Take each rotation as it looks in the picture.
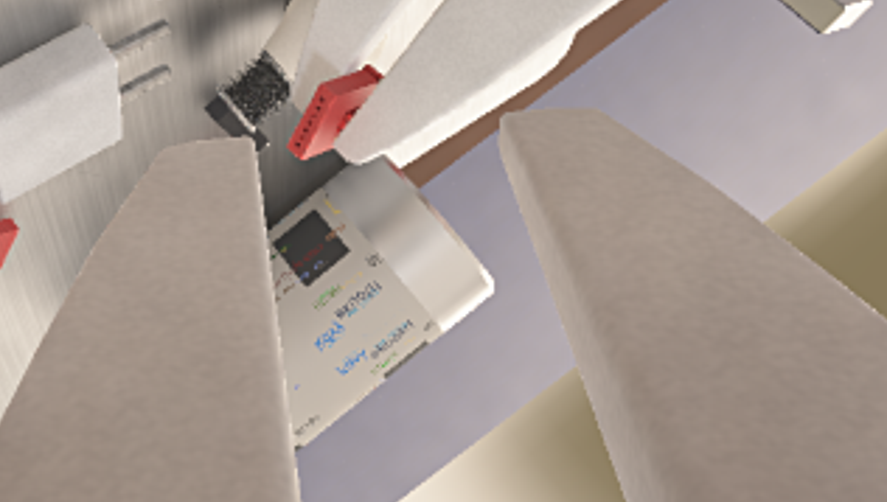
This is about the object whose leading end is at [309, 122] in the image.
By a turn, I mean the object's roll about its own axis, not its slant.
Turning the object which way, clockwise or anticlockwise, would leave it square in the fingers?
Clockwise
